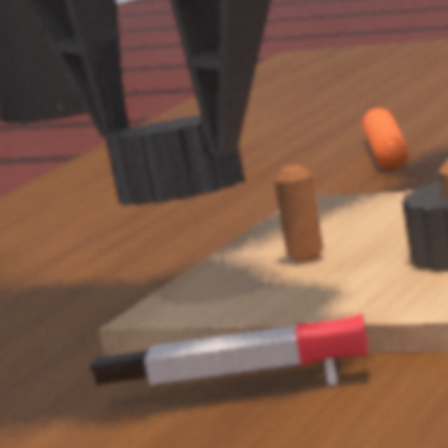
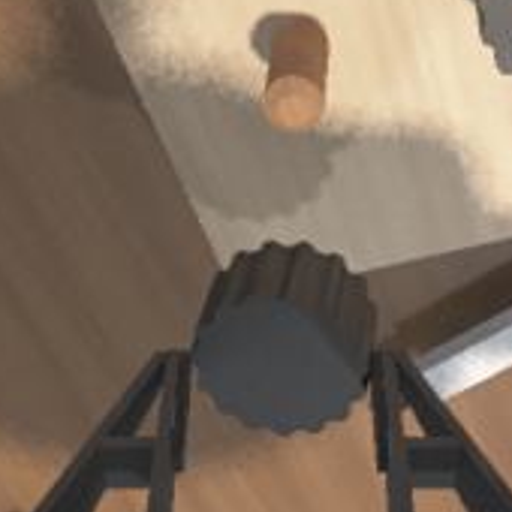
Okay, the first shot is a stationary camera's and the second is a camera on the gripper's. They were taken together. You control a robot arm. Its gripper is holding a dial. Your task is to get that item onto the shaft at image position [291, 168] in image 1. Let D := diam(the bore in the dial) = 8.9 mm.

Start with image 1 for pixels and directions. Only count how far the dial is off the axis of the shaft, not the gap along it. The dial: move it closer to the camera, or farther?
Farther

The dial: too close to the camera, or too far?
Too close

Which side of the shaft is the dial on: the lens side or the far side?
the lens side

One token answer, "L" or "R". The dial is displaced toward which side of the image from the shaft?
L

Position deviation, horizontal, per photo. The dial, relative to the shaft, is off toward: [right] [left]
Left

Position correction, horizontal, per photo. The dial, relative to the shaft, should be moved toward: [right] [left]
Right

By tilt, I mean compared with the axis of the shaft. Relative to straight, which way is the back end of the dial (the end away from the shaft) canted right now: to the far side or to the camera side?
Far side

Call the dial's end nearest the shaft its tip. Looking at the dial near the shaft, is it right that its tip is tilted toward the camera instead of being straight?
Yes

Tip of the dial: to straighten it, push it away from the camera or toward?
Away
